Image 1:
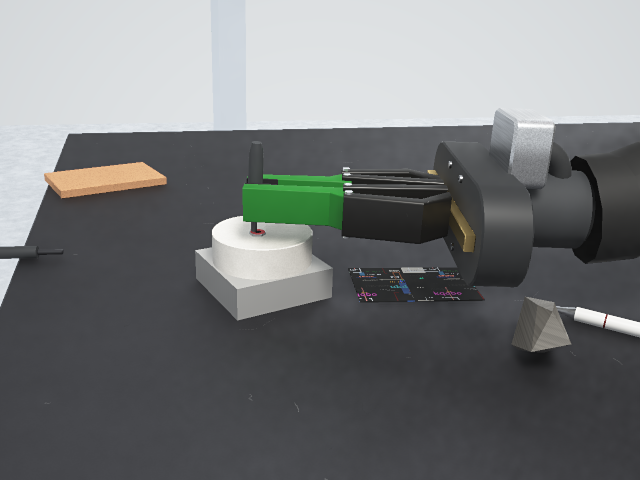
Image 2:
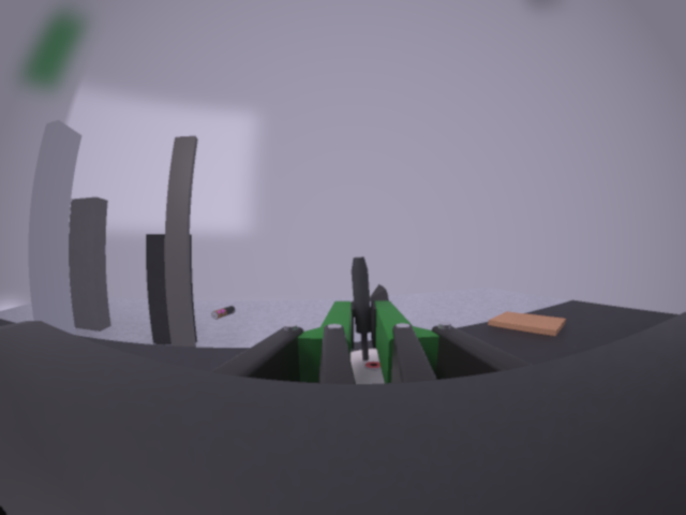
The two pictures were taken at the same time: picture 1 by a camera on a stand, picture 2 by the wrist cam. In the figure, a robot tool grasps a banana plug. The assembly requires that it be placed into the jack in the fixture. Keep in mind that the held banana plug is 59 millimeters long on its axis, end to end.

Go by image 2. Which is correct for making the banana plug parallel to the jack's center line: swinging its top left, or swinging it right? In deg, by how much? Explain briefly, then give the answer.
Tip at (365, 360)
50 mm back along its center line: (359, 274)
If it were straight, that would be at (366, 273)
The difference has a component of 6.5 px left
At about 1.87 px/mm, that's 6.5 / 1.87 = 3.5 mm
Its top leans asin(3.5 / 50) = 4° that way, so its tip points right
So: Right, 4 deg
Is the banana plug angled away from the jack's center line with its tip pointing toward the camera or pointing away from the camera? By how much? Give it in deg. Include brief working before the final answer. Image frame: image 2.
If it were straight, the banana plug would be seen about 67° from end-on
It's seen about 64° from end-on
Its top leans 67 - 64 = 3° toward the camera, so its tip points away from the camera
So: Away, 3 deg
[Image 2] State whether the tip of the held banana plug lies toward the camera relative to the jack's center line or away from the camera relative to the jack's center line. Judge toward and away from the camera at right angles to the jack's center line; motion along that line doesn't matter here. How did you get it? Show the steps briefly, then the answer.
Image 2: tip at (365, 360), jack at (373, 364)
Image 1: tip at (253, 231), jack at (257, 231)
Let g be the gap along the axis, d the offset away from image 2's camera, and s the offset to the right in image 2
s ≈ -4.5 mm
In image 2 it looks 2.6 mm out along the axis: 0.91 g + 0.41 d + 0.01 s = 2.6
In image 1 it looks -2.5 mm across the axis (right is positive): -0.99 d + 0.16 s = -2.5
Solving: g = 2.1 mm, d = 1.8 mm
So: Away
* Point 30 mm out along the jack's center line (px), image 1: (257, 187)
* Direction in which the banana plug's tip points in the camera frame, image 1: [-0.08, 0.90, 0.43]
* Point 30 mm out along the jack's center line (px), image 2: (374, 314)
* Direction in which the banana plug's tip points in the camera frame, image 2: [0.07, 1.00, 0.04]
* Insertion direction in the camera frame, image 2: [0.00, 1.00, 0.00]
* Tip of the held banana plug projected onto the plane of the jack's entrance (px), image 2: (365, 363)
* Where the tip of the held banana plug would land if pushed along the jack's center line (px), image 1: (253, 233)
